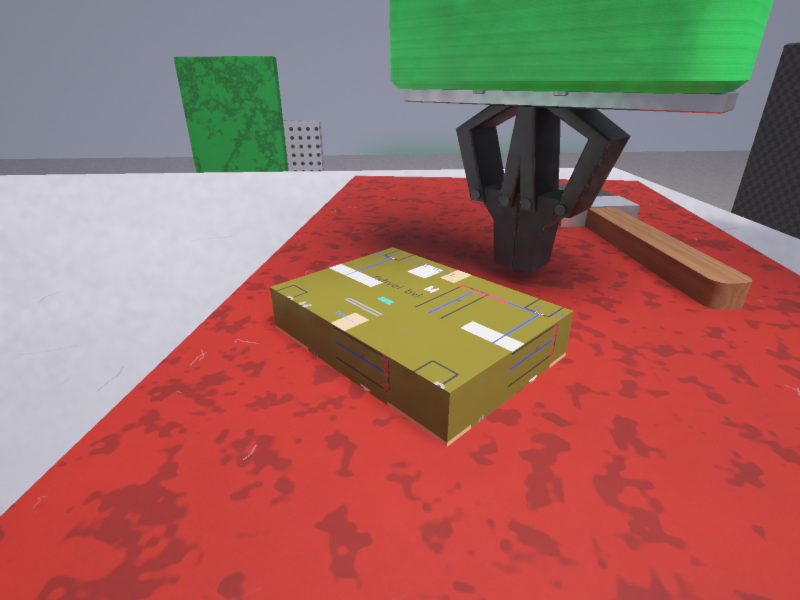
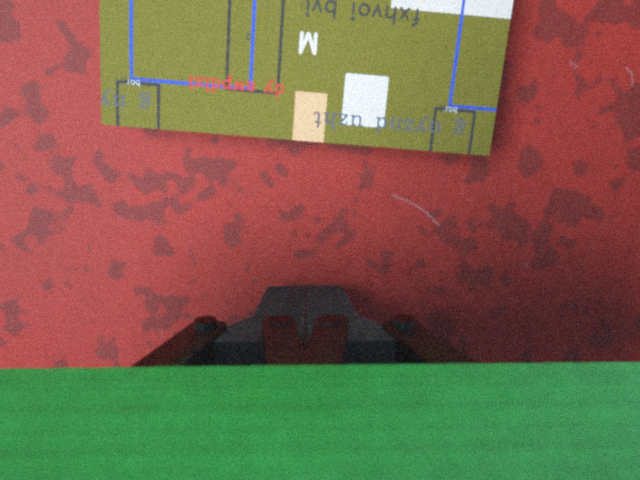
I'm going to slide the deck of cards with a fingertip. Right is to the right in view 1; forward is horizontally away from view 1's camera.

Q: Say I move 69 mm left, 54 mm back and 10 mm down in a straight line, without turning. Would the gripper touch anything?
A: Yes.
